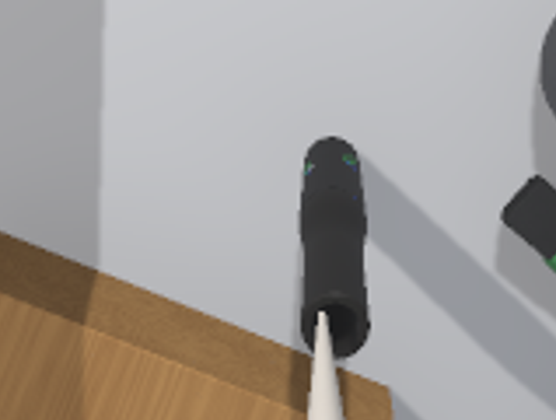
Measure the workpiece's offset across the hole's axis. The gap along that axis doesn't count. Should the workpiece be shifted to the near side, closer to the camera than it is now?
No

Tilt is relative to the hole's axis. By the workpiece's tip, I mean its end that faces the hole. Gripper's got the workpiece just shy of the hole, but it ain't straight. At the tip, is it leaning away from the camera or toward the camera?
Toward

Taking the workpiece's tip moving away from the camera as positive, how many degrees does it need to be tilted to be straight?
7°

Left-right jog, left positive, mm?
-2.2 mm

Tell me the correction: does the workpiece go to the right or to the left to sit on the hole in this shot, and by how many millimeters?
To the right, 2.2 millimeters
